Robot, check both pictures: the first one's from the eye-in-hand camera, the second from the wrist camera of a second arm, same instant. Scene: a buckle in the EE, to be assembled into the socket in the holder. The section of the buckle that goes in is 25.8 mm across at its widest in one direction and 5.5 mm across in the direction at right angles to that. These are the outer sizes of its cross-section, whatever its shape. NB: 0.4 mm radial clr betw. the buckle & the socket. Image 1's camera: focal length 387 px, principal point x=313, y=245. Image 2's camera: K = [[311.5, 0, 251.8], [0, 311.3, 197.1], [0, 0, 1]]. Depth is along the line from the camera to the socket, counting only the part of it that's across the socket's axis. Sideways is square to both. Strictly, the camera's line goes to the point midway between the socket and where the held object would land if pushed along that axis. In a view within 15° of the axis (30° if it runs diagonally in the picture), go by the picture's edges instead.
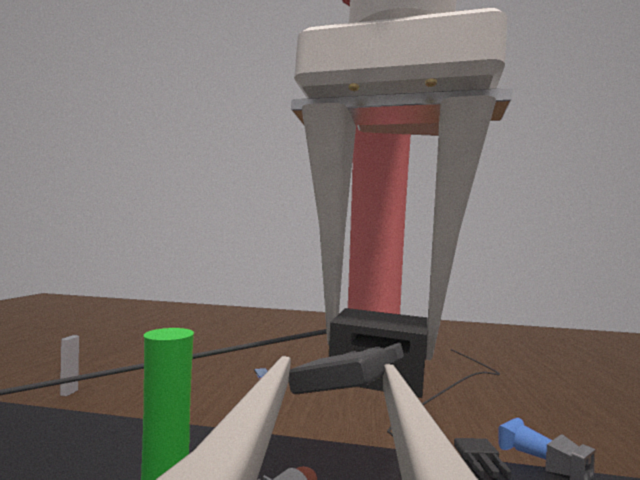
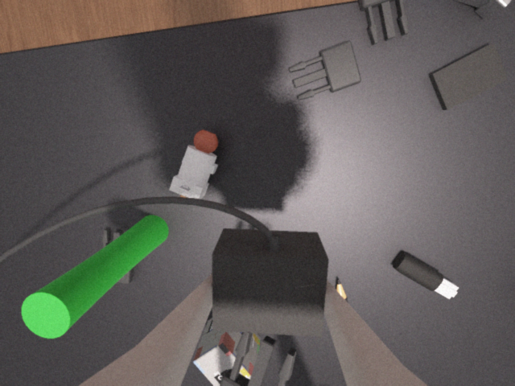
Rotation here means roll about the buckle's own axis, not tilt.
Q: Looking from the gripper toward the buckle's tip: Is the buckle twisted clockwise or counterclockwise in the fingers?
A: Counterclockwise
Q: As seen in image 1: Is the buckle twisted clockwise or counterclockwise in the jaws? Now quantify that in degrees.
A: 17.8° counterclockwise
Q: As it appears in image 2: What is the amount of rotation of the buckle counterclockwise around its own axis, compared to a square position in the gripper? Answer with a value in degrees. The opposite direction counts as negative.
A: -17.8
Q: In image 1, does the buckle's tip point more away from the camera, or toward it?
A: Away
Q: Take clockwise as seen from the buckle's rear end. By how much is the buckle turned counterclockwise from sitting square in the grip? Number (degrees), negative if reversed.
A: 17.8
